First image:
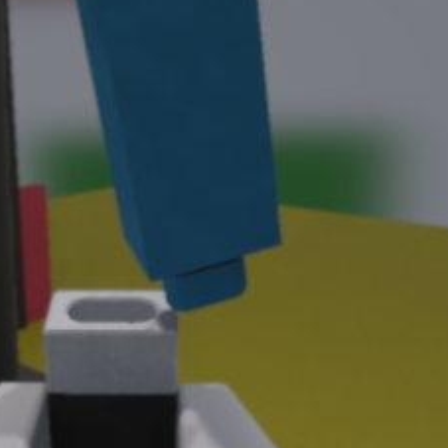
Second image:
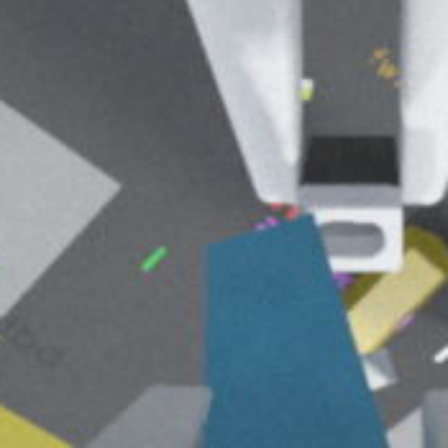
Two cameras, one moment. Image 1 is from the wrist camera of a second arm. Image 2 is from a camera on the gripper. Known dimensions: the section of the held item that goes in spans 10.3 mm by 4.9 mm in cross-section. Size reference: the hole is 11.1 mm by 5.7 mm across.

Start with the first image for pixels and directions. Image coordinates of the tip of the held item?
[207, 295]
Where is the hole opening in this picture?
[112, 309]
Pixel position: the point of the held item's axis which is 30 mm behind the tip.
[169, 51]
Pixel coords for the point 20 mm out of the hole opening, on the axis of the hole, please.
[109, 152]
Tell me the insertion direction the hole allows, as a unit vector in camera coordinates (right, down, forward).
[0.01, 0.93, 0.36]
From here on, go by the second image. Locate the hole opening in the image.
[348, 239]
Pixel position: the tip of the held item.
[270, 247]
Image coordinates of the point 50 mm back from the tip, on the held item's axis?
[302, 440]
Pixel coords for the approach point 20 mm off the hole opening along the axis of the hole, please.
[345, 305]
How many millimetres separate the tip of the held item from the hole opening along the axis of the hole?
1.7 mm
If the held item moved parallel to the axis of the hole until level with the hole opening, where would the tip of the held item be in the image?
[271, 242]
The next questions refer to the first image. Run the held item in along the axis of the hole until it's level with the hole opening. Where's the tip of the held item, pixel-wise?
[206, 307]
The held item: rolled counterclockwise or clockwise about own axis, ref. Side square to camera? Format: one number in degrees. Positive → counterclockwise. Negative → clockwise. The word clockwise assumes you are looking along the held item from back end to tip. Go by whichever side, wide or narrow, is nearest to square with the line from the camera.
+15
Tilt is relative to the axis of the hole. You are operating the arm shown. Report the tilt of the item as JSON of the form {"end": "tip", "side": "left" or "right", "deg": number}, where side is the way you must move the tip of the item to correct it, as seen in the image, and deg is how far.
{"end": "tip", "side": "left", "deg": 9}
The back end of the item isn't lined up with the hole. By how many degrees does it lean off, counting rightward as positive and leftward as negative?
-9°
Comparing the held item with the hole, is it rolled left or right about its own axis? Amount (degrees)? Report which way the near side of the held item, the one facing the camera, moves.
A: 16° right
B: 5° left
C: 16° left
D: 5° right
A
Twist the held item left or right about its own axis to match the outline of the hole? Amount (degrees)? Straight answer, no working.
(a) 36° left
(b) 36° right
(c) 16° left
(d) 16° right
c
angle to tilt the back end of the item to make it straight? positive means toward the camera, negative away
-4°
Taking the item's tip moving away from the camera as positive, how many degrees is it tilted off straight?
4°
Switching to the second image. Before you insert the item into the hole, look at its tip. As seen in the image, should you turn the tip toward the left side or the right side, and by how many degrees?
The right side, 9 degrees
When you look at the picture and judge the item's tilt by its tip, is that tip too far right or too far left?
The tip is too far left.
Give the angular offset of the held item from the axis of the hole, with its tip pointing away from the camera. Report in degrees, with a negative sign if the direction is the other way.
+5
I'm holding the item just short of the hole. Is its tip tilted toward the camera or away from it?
Away from the camera.
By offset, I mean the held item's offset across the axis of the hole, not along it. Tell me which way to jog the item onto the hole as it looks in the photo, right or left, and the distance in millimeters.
Right, 11.3 millimeters
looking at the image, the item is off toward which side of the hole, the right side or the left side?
the left side
